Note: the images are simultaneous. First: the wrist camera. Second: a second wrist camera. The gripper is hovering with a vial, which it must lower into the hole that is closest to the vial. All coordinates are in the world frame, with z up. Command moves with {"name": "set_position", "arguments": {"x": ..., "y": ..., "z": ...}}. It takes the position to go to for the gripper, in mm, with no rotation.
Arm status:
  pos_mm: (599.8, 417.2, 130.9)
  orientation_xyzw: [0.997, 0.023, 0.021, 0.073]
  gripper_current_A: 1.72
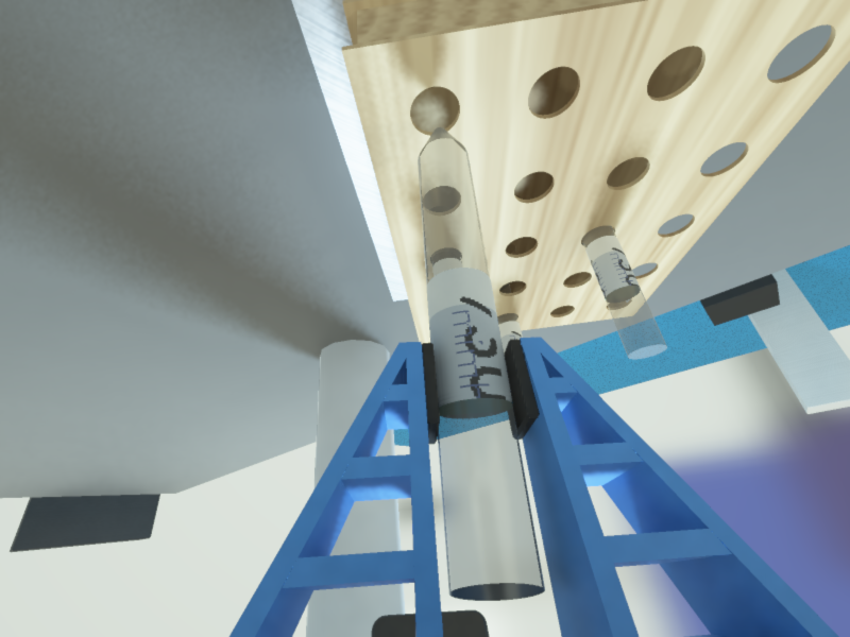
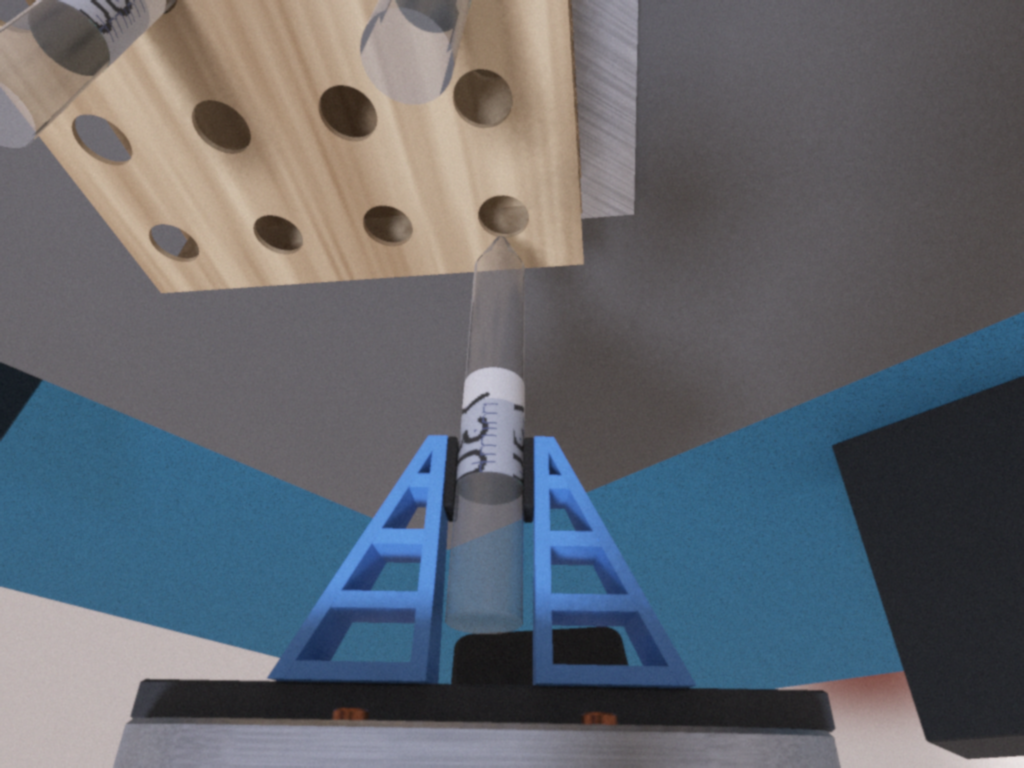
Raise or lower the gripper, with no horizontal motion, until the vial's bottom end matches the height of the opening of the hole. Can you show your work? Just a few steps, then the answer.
Now at (599.8, 417.2, 130.9)
Move by (0.0, 0.0, -10.0)
x: 599.8 + 0.0 = 599.8
y: 417.2 + 0.0 = 417.2
z: 130.9 - 10.0 = 120.9
=> {"name": "set_position", "arguments": {"x": 599.8, "y": 417.2, "z": 120.9}}
